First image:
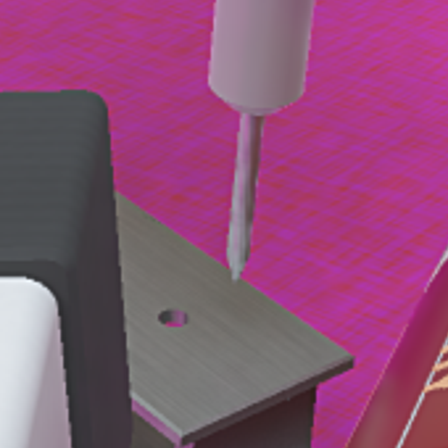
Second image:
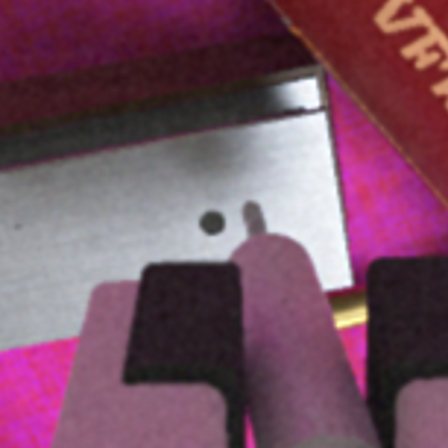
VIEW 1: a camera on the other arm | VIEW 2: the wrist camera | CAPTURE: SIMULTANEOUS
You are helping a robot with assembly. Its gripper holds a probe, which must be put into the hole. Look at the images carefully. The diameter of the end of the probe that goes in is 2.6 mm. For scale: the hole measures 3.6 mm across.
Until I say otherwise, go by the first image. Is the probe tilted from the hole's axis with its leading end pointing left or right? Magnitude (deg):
left, 1°
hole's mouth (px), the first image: (173, 318)

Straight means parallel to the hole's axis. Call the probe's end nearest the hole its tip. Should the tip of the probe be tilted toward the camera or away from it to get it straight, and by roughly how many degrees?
Toward the camera, 2°

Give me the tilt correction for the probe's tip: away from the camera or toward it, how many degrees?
Toward the camera, 2°
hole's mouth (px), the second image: (212, 223)
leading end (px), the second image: (248, 201)
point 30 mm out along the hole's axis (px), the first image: (187, 83)
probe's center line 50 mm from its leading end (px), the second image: (297, 377)
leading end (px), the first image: (235, 282)
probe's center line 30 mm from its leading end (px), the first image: (260, 45)
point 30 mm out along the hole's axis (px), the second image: (218, 314)
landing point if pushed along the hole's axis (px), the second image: (246, 186)
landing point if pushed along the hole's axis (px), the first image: (231, 328)

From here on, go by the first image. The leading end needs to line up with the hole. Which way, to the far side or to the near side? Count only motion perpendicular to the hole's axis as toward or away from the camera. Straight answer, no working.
far side

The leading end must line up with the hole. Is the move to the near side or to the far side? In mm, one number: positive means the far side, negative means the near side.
1.2

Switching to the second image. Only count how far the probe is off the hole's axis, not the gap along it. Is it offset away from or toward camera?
Toward

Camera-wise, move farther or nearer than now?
Farther

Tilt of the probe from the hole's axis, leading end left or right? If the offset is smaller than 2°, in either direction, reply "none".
left

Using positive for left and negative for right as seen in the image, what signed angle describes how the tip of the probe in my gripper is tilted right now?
2°
